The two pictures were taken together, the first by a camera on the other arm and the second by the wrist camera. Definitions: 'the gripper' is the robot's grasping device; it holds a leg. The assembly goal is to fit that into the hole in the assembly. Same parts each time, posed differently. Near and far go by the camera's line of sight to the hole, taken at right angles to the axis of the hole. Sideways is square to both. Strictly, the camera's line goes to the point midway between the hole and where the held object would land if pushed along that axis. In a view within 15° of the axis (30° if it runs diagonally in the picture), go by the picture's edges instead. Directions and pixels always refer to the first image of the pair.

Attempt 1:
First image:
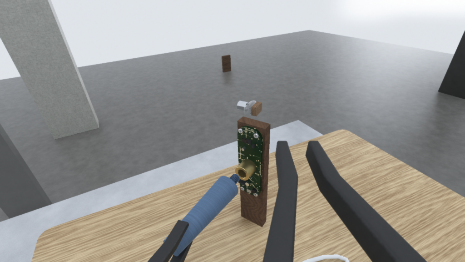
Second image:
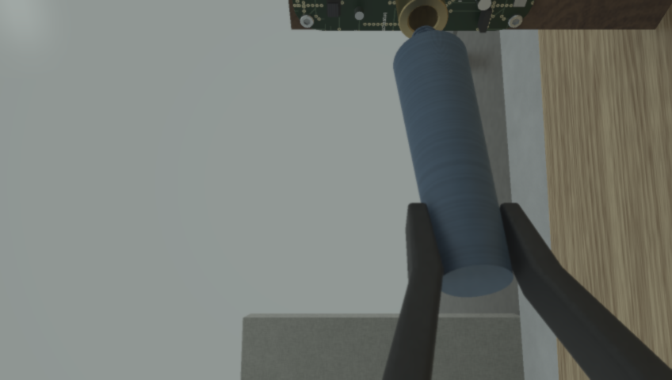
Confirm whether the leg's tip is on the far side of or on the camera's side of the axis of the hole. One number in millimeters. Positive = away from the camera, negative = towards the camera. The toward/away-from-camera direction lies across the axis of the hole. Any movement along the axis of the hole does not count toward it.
1

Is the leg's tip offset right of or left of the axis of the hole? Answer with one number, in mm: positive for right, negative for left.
-2

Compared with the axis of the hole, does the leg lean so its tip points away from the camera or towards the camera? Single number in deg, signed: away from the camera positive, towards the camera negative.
0
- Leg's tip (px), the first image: (236, 177)
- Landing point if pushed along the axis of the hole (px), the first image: (239, 173)
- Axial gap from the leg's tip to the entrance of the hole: 8 mm

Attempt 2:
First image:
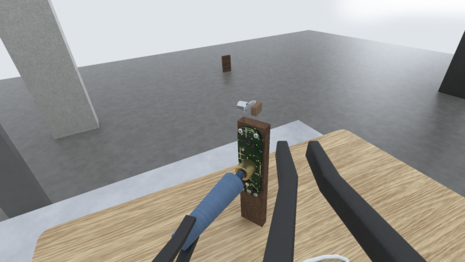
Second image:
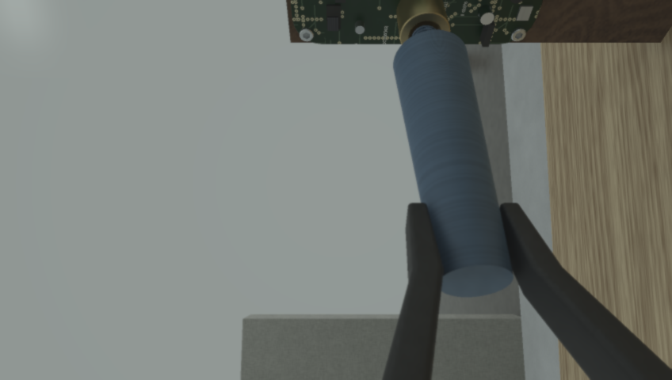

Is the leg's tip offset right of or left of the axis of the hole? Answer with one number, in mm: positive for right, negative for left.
0

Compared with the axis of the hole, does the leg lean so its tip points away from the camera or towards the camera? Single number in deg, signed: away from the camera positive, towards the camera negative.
0
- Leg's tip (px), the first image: (241, 173)
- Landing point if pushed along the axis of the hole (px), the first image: (241, 173)
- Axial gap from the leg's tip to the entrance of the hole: 0 mm

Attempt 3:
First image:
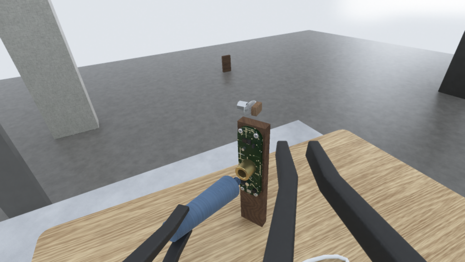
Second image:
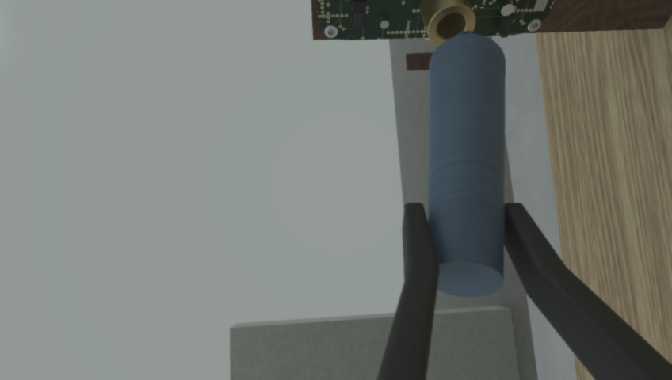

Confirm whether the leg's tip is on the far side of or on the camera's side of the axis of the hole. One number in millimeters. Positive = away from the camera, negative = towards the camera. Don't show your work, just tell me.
3

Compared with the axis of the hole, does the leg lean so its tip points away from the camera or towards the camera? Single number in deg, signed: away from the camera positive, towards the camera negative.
13
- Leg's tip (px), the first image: (237, 180)
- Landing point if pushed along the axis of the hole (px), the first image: (241, 176)
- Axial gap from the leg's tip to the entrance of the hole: 9 mm

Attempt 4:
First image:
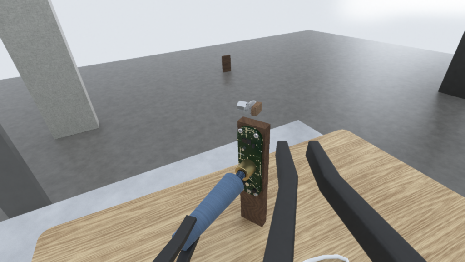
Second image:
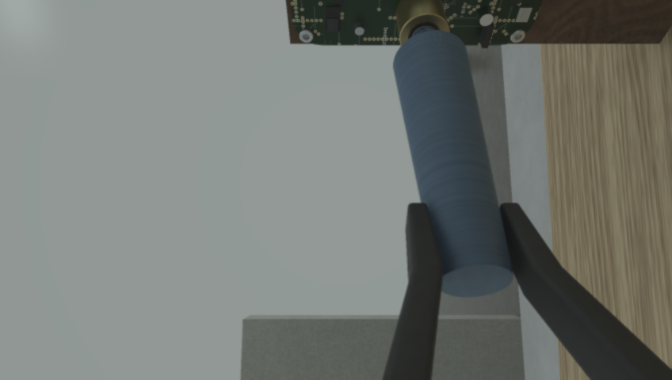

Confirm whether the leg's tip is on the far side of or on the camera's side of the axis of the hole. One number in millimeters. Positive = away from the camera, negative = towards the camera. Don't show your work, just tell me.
0

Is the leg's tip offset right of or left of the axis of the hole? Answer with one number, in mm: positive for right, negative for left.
0

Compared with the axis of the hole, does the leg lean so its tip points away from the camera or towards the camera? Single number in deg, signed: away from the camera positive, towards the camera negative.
0
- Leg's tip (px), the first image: (241, 174)
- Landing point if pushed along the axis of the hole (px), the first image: (241, 173)
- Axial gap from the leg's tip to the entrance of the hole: 0 mm

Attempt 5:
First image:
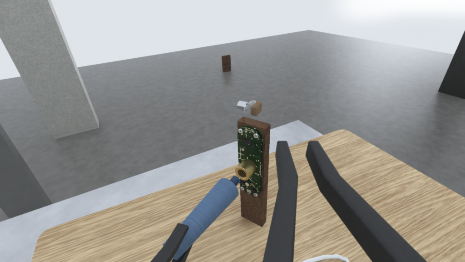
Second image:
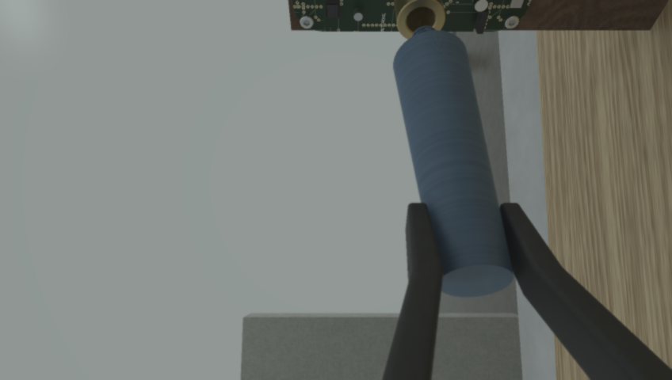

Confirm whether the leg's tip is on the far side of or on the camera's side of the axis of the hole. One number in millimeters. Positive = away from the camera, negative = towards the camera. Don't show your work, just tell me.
0

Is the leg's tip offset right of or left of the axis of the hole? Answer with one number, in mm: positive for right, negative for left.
0

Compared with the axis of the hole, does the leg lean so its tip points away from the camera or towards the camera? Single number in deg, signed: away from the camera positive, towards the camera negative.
0
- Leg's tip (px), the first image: (236, 179)
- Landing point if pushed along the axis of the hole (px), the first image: (241, 173)
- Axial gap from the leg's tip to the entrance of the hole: 10 mm

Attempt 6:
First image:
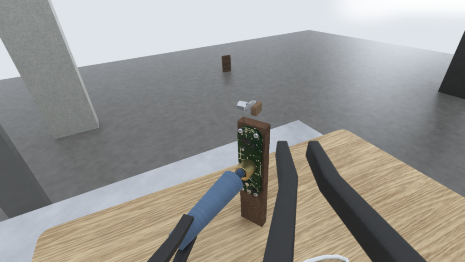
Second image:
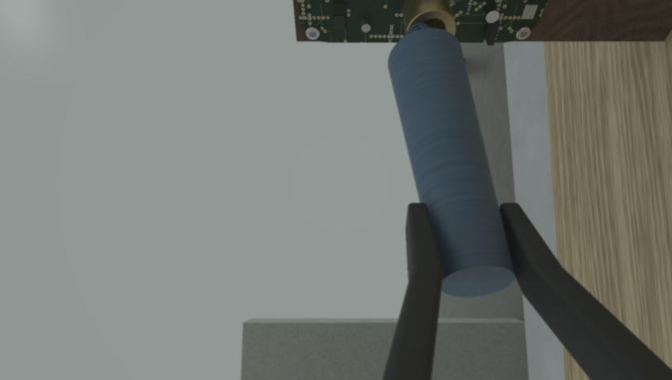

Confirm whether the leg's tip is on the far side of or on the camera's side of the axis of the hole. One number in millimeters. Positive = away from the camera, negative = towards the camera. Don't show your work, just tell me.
-5

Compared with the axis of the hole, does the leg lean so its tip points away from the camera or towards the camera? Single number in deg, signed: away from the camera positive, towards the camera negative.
-2
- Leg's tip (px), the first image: (241, 171)
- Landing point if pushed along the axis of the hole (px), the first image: (242, 170)
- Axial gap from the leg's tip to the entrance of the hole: 2 mm
